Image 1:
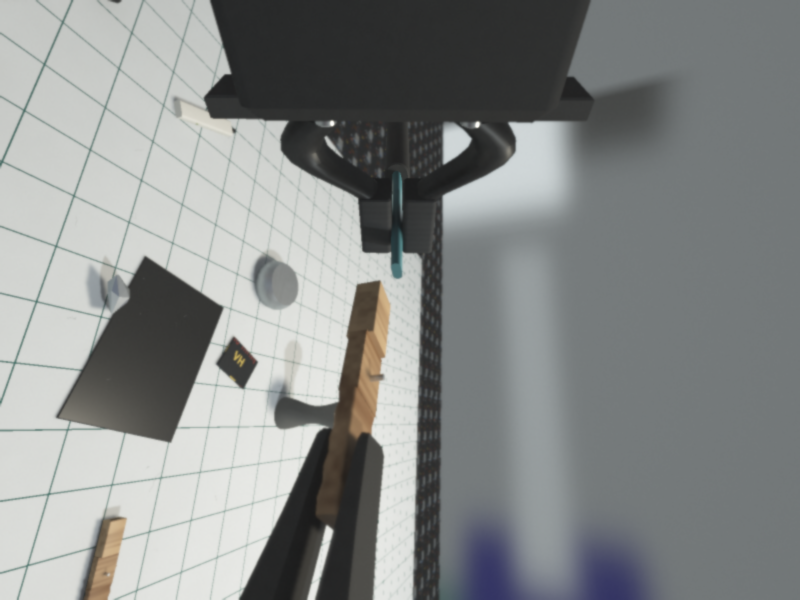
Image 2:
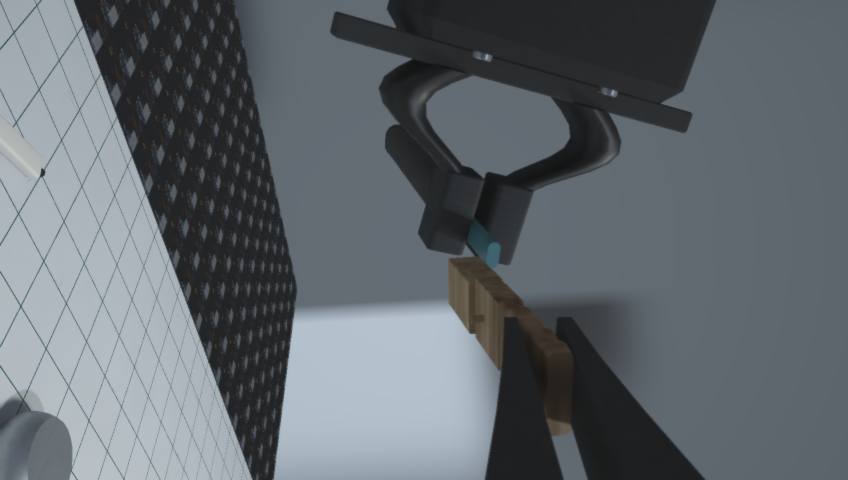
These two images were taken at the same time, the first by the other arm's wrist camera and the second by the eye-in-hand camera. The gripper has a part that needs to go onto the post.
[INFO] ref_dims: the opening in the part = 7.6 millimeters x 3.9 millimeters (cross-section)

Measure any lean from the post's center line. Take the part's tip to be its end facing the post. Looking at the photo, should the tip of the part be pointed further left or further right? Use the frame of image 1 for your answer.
It should be pointed further left.
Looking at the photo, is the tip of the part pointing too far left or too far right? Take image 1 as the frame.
It's pointing too far right.
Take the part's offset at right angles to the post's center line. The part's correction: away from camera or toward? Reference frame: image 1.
Toward the camera.
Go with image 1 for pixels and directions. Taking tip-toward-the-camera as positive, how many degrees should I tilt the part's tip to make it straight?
6 degrees
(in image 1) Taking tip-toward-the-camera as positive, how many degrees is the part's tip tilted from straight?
-6 degrees
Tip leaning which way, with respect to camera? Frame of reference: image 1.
Away from the camera.
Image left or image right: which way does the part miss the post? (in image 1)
Image left
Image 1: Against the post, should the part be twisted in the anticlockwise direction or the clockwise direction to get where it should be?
clockwise
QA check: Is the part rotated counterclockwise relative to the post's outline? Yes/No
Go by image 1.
Yes
